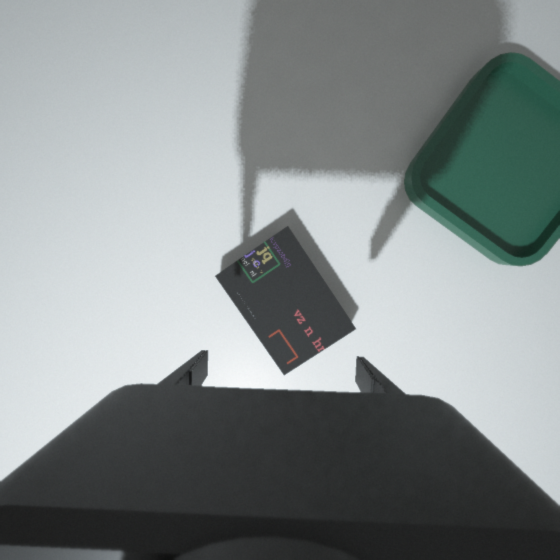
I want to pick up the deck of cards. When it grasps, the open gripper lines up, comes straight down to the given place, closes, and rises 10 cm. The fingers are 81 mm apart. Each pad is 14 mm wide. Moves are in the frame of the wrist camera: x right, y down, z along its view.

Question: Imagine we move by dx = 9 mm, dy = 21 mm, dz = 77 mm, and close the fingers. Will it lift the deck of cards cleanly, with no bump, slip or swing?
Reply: No

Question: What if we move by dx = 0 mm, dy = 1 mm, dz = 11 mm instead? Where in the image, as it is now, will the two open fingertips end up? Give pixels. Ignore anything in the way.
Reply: (212, 359) and (350, 364)

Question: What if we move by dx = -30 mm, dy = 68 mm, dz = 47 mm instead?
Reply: (181, 441) and (296, 446)

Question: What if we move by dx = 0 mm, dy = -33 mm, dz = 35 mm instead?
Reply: (220, 298) and (342, 303)

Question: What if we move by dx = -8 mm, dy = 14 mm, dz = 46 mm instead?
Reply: (211, 365) and (327, 370)
